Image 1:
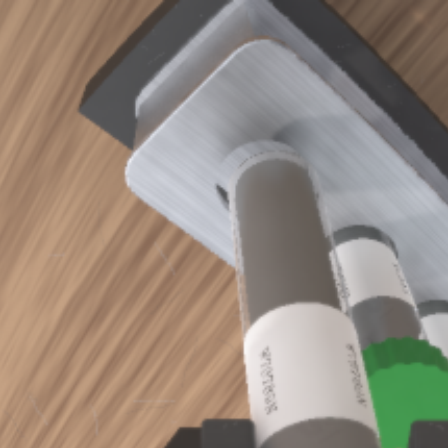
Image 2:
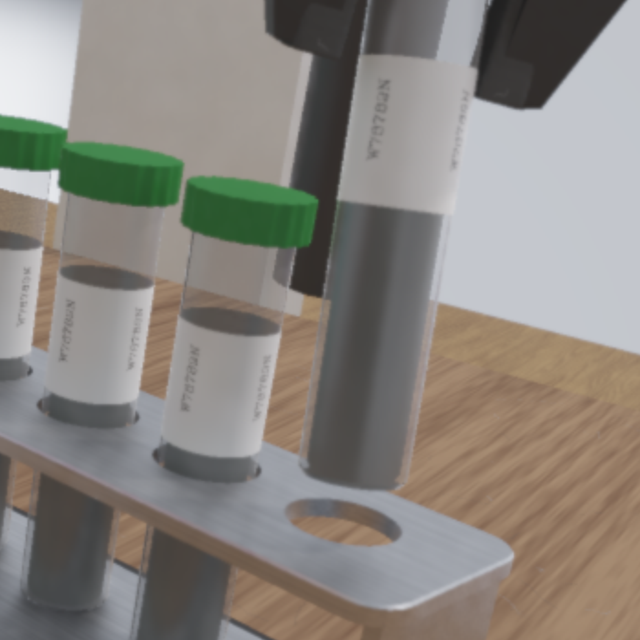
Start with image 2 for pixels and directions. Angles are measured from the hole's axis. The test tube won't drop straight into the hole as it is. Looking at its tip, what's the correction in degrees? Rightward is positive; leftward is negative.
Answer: -2°

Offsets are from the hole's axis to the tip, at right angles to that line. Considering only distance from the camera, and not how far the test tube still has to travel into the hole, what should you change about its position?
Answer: Move it farther from the camera

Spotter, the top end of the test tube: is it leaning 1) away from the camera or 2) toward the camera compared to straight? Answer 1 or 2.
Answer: 1

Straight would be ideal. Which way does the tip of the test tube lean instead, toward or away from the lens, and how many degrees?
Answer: Toward the lens, 8°
